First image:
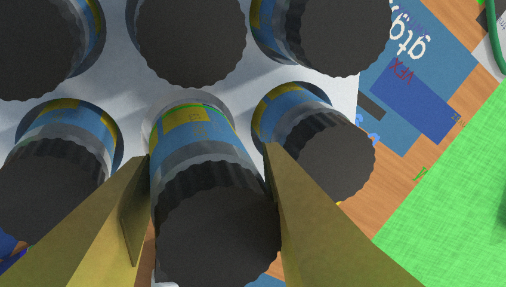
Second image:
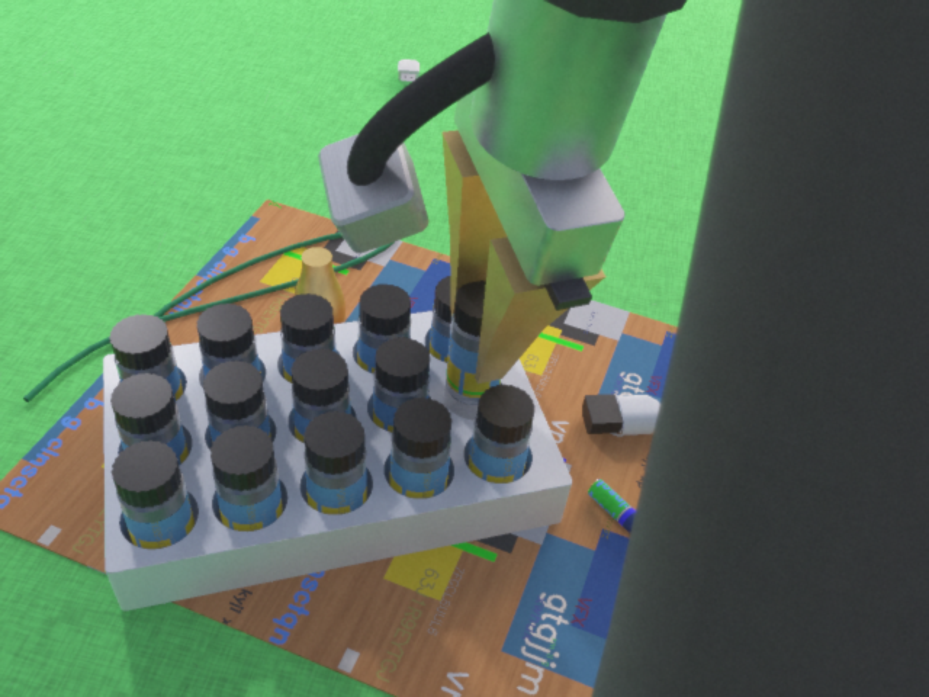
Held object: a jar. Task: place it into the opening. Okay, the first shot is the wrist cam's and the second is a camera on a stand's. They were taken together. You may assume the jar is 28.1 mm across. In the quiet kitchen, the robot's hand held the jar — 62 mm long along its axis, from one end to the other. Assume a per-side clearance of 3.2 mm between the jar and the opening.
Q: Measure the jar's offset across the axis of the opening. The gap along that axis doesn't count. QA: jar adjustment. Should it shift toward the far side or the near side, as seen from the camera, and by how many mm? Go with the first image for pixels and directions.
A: Far side, 2.5 mm
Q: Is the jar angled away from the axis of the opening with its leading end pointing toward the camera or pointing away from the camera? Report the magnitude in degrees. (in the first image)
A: 0°
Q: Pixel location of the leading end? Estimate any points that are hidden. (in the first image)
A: [190, 135]
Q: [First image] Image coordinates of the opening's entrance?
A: [189, 134]
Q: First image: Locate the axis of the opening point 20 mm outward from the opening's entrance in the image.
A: [195, 157]
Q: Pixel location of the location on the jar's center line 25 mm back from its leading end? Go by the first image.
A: [199, 166]
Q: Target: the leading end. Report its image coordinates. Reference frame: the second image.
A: [472, 387]
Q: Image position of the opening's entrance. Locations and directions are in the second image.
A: [475, 395]
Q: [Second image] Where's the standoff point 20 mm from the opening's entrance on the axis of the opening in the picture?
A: [478, 369]
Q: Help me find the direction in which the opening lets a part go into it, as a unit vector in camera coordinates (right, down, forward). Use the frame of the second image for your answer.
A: [-0.08, 0.70, 0.71]
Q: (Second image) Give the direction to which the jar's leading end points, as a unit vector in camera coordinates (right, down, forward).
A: [-0.08, 0.70, 0.71]
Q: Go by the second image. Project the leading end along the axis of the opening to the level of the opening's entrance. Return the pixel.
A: [471, 396]
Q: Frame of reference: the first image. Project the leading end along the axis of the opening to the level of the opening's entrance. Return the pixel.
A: [188, 128]
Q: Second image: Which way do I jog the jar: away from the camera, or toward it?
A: away
